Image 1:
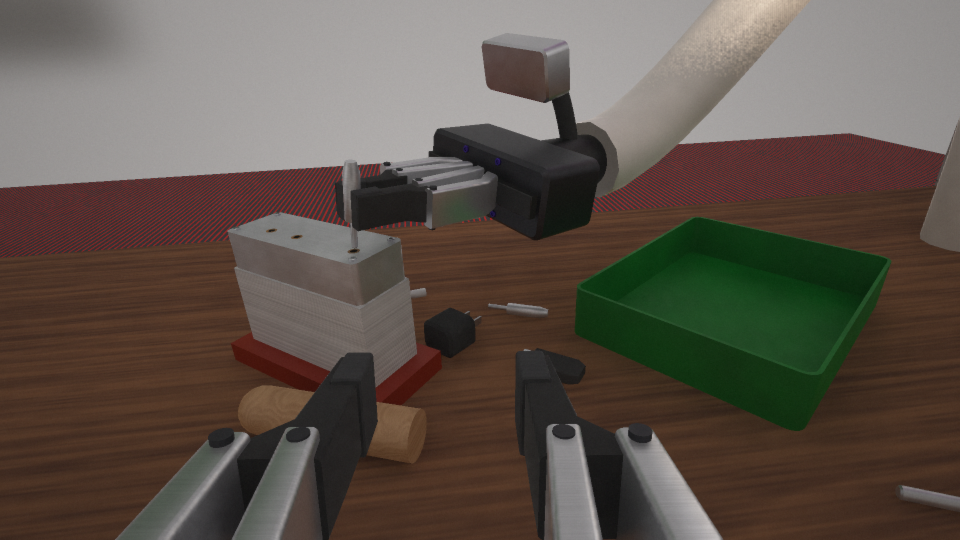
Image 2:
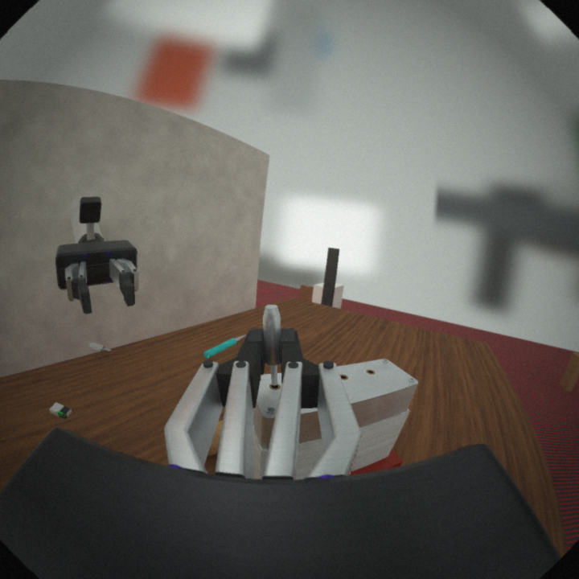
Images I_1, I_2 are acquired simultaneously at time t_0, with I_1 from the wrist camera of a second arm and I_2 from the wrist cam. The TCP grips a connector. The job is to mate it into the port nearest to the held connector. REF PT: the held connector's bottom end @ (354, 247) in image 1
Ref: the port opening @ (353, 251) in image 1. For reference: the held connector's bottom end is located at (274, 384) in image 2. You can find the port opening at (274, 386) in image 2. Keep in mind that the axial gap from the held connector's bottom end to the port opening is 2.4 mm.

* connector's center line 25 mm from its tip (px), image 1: (352, 208)
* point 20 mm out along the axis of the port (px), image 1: (348, 220)
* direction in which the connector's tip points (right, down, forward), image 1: [-0.08, 0.88, 0.47]
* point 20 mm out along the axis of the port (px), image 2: (277, 360)
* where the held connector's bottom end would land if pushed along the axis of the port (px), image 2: (274, 387)
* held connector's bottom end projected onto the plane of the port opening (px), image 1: (355, 250)
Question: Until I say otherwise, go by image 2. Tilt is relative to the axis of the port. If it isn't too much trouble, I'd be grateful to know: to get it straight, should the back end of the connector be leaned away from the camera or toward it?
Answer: Away
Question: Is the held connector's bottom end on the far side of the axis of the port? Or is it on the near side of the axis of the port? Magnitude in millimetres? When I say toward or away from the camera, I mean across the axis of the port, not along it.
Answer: 0.9 mm to the near side
